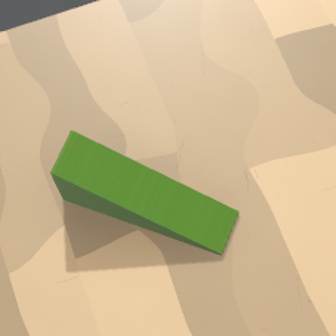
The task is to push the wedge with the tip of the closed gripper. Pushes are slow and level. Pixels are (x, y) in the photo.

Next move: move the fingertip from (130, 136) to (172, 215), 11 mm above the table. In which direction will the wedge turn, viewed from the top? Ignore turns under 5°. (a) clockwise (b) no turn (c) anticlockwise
a
